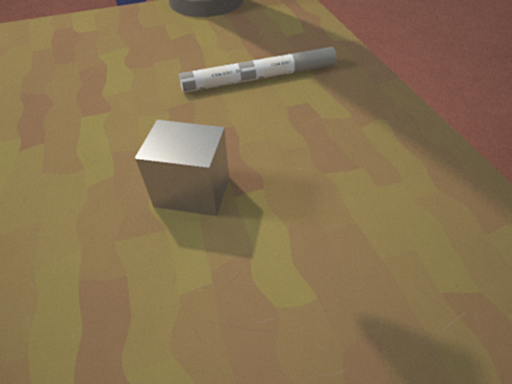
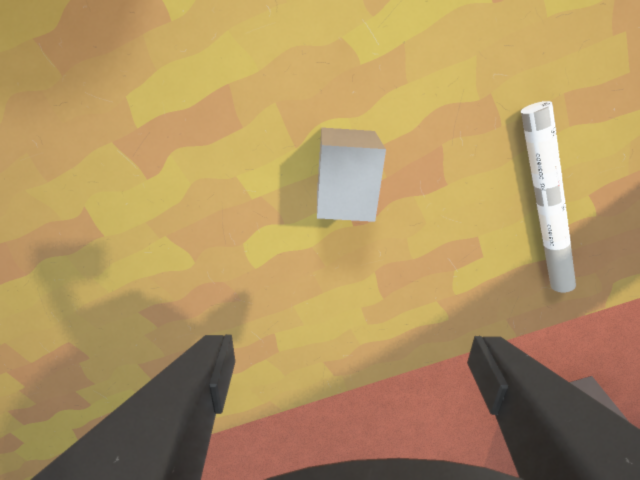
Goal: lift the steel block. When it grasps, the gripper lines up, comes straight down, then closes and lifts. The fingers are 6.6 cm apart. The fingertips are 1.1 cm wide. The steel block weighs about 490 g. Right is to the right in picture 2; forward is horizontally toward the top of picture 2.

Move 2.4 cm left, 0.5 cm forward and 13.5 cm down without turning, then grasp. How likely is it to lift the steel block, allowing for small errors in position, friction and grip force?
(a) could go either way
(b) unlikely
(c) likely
b

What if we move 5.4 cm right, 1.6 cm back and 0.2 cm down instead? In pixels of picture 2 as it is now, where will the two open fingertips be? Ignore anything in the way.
(417, 380) and (631, 381)

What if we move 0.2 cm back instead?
(234, 351) and (468, 353)

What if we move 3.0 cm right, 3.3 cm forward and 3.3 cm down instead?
(340, 192) and (549, 194)

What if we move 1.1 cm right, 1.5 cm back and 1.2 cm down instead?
(280, 355) and (482, 356)

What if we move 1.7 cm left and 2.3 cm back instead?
(187, 401) and (400, 402)

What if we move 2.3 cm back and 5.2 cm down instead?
(264, 298) and (416, 299)

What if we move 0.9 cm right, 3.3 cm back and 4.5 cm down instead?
(285, 328) and (439, 328)

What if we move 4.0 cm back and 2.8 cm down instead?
(259, 370) and (425, 371)
